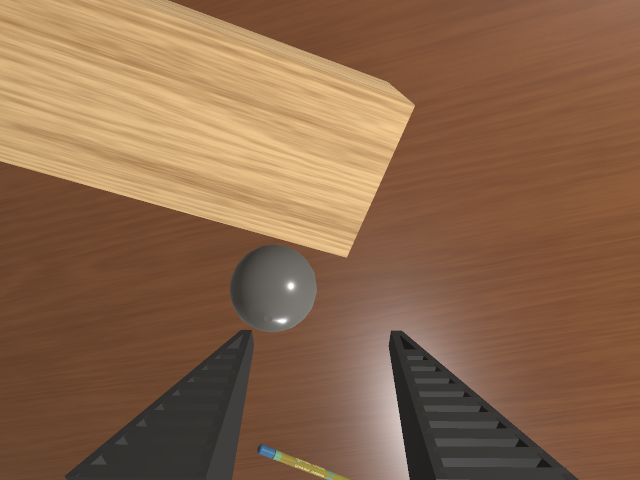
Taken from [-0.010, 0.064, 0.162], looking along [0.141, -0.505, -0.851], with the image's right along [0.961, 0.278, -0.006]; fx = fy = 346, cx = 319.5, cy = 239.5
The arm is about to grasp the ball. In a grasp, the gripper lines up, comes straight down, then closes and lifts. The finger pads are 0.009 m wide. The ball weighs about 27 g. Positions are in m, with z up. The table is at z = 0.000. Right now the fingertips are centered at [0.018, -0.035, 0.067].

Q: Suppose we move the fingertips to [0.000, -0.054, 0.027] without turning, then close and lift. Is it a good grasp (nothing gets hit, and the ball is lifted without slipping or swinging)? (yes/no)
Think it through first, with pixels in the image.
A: Open fingertips: [223, 293] and [327, 293]
Their height above the table: 0.027 m
Way in: clear.
The fingers overlap it by 0.018 m from their tips.
Width at the pads: 0.043 m
Once gripped, the pads press on it about 10° from head-on.
Weight: about 27 g
Center of mass: [273, 287], 0.001 m horizontally from the middle of where it's gripped
The pads can hold that.
Answer: yes

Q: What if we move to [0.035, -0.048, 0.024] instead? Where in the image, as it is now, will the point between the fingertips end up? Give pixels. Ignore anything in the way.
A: [344, 297]

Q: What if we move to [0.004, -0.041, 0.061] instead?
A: [284, 327]

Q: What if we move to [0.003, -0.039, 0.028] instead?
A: [288, 275]
